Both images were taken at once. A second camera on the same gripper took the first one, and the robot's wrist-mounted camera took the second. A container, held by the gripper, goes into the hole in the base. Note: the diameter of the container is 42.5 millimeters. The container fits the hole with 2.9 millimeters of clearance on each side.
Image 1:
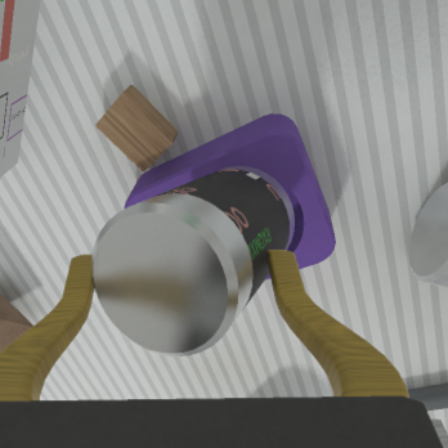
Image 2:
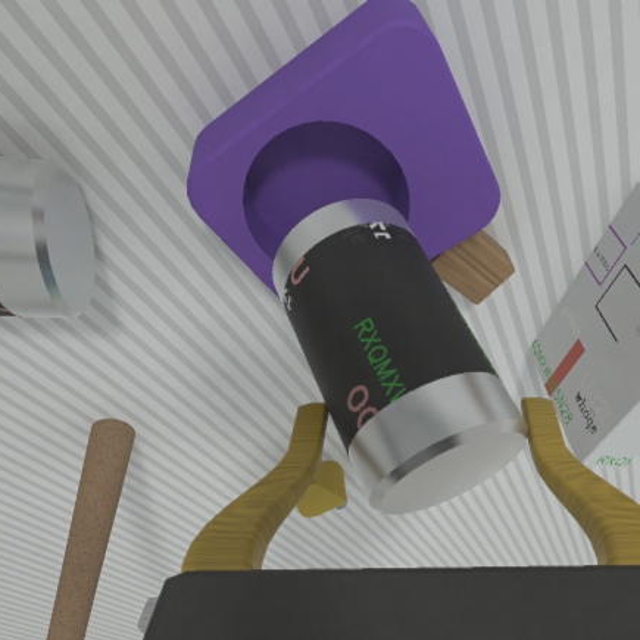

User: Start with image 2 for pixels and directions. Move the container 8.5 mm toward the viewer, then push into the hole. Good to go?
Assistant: No. Swing the container's rear end 15° to the left and 13° toward the viewer, pivoting on its leading end. Then make that move, and push it straight in.

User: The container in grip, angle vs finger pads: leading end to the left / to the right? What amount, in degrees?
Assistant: Left, 24°
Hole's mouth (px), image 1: [244, 226]
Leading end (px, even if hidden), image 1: [240, 220]
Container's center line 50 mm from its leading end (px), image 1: [192, 258]
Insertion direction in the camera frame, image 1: [0.18, -0.58, 0.79]
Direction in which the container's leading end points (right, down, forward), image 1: [0.42, -0.34, 0.84]
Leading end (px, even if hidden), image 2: [341, 257]
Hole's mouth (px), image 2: [328, 210]
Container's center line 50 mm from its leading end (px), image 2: [411, 393]
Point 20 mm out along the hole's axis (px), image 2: [333, 248]
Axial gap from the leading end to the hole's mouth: 11.0 mm
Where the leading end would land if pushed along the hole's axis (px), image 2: [338, 236]
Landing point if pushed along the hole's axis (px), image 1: [241, 208]

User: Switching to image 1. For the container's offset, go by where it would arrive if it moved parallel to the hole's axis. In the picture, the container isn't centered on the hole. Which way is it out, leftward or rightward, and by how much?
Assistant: Leftward, 1.8 mm

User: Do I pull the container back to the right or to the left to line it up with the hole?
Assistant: right

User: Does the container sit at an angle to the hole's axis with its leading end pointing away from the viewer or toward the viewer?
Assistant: Away

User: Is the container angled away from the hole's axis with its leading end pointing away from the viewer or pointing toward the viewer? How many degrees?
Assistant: Away, 13°
